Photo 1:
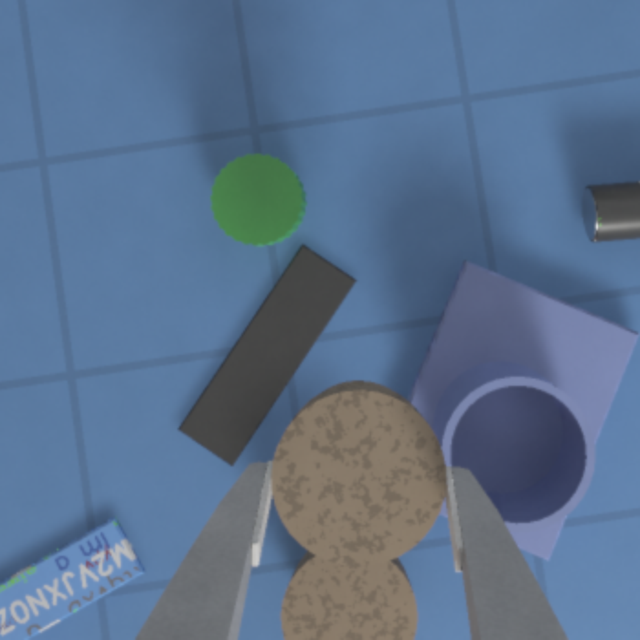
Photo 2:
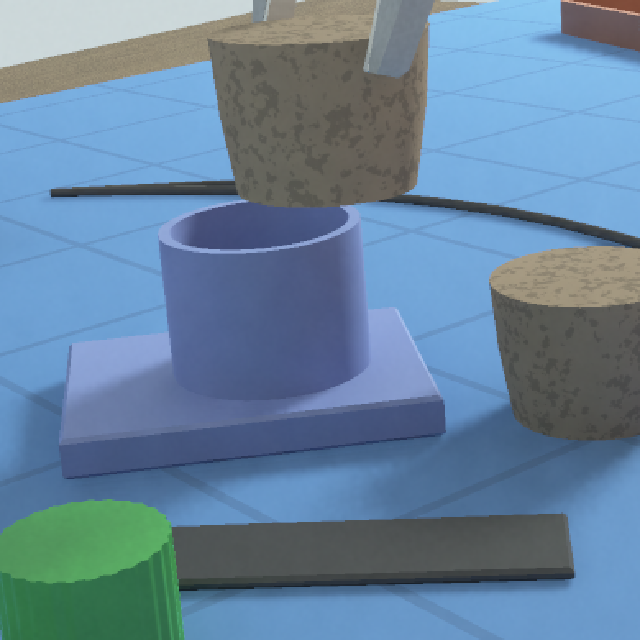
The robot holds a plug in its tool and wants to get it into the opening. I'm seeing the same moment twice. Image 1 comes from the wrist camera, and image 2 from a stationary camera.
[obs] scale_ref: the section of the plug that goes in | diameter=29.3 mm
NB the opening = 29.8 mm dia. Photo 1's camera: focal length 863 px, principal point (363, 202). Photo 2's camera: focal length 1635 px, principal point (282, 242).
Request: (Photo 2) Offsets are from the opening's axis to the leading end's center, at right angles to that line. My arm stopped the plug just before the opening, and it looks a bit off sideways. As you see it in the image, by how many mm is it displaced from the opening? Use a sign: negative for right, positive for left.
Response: -10.9 mm
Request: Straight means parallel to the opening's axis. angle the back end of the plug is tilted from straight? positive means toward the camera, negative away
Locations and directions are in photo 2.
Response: -2°
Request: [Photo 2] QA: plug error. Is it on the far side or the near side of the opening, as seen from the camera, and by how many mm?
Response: Near side, 33.6 mm
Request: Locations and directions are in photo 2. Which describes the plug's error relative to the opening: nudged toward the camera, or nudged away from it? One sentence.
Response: It's nudged toward the camera.
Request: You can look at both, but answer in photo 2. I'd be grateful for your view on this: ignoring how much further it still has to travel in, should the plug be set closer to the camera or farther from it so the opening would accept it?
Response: farther
